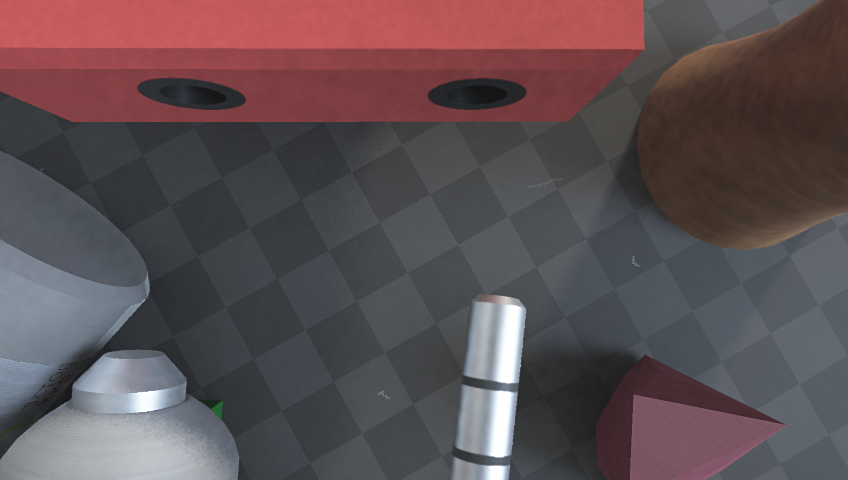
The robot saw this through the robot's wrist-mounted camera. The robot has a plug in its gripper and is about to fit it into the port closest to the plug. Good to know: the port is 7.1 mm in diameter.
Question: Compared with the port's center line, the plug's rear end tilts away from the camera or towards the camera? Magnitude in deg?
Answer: 7° towards

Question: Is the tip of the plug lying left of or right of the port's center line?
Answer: right

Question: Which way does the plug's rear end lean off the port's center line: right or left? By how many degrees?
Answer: 7° left
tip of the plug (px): (498, 297)
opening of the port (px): (476, 95)
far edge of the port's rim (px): (477, 104)
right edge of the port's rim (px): (507, 93)
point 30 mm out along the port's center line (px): (479, 356)
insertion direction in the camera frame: [-0.01, -1.00, 0.05]
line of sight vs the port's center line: 72°
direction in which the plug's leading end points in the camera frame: [0.13, -0.98, 0.16]
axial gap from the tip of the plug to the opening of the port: 23.3 mm
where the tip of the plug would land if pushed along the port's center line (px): (496, 94)
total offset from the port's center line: 2.2 mm
